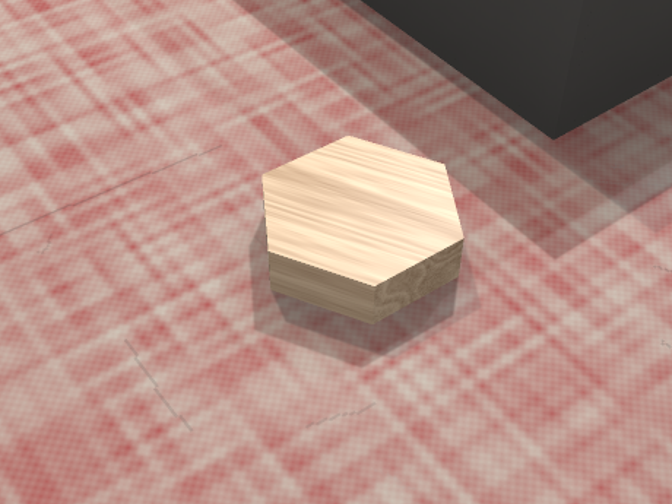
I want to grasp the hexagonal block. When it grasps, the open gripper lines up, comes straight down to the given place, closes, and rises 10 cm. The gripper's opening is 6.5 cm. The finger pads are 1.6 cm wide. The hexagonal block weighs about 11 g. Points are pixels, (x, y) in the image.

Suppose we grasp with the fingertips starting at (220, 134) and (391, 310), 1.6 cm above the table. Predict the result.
The fingers miss it, and close on air.
